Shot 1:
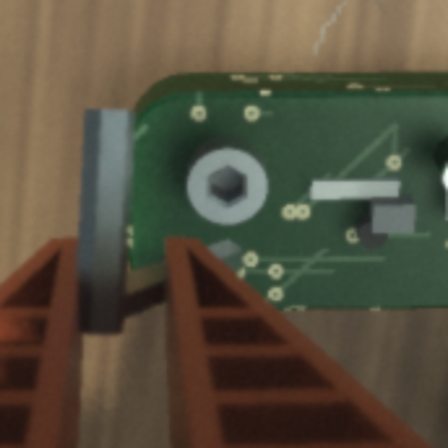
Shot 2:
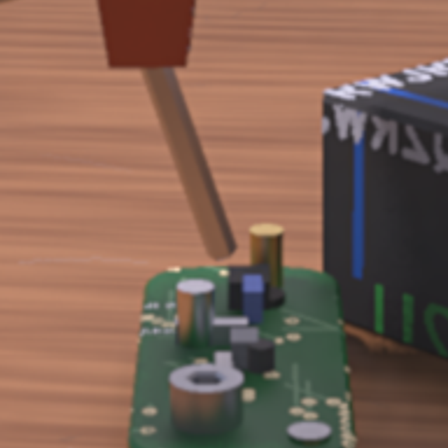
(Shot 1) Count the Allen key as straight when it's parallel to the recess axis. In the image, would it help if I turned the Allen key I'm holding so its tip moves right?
No
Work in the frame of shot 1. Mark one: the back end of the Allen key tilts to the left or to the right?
left
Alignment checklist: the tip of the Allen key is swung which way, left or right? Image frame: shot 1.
right
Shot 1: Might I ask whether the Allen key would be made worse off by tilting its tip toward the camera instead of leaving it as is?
No
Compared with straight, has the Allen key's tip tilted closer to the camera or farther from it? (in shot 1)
Farther from the camera.
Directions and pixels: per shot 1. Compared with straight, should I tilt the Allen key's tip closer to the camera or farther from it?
Closer to the camera.
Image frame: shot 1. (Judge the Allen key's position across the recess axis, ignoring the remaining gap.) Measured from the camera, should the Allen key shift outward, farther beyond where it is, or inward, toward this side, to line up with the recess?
Inward
